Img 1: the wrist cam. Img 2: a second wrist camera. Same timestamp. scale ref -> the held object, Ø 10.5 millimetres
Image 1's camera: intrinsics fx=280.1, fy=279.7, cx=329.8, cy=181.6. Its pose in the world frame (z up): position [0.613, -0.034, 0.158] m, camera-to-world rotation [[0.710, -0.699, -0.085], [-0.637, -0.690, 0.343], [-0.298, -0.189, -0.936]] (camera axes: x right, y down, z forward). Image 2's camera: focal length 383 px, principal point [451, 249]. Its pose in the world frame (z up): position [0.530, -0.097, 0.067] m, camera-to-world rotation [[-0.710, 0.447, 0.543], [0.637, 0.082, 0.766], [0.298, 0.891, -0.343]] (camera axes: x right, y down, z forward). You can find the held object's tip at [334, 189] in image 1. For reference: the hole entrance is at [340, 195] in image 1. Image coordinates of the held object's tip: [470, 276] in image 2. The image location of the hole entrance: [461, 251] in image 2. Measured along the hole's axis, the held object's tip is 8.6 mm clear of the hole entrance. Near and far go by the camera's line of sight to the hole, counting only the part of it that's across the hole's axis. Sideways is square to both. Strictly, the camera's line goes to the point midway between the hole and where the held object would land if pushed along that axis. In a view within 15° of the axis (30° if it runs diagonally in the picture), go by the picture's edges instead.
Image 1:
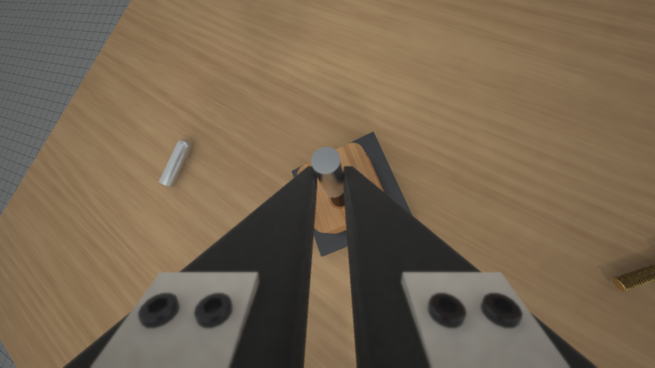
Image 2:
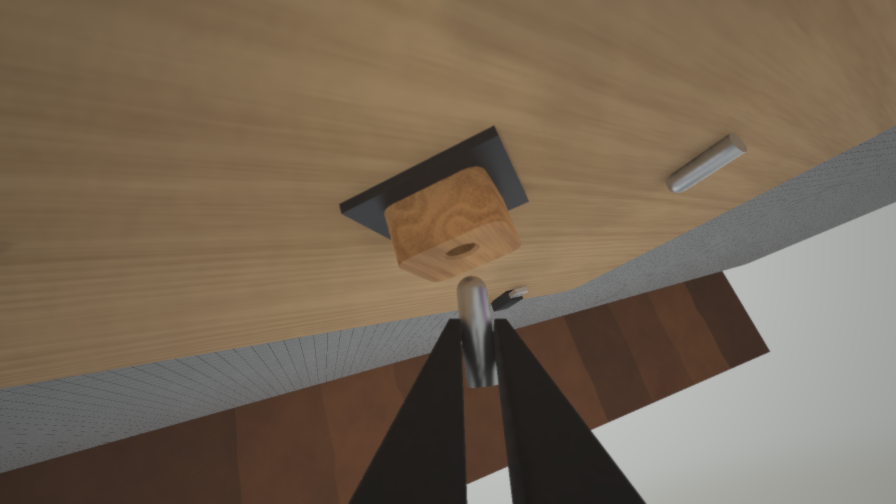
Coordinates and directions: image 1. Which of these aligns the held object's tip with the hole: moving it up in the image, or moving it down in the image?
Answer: down
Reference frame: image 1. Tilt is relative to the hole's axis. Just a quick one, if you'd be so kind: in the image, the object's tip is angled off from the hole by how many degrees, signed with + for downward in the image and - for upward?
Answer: +11.9°
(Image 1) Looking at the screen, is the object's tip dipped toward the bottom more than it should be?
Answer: Yes
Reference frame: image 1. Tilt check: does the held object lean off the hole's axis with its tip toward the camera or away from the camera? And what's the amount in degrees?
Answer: away, 5.8 deg
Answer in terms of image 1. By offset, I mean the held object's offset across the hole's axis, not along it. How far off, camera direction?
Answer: 1.1 mm too far from the camera.
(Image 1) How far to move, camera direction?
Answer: 1.1 mm toward the camera.
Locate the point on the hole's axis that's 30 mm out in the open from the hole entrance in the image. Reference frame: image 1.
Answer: [320, 185]
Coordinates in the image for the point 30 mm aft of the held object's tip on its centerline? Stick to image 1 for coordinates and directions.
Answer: [327, 165]
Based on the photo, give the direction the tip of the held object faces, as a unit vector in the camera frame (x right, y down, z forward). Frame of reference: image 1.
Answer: [0.11, 0.32, 0.94]
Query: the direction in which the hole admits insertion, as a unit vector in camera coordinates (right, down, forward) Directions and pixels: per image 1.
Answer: [0.30, 0.19, 0.94]
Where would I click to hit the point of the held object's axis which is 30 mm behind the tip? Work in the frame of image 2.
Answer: [481, 367]
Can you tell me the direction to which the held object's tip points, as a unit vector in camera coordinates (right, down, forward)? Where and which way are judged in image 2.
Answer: [-0.11, -0.97, 0.24]
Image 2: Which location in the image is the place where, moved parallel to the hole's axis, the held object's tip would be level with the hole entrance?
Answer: [462, 253]
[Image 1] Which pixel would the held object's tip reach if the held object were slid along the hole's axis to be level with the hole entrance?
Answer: [339, 192]
